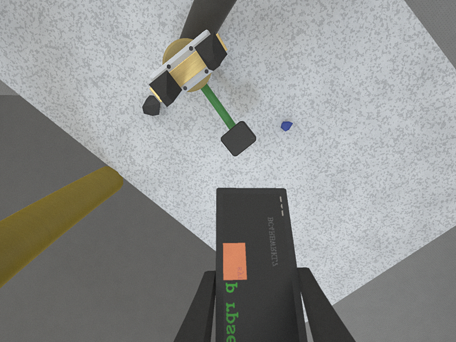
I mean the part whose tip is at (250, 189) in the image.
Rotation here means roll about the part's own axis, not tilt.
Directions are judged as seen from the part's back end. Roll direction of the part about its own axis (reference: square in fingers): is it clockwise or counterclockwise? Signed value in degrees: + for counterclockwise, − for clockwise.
-10
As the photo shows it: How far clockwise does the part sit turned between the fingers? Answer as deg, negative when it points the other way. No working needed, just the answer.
+10
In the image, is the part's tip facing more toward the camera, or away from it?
Away
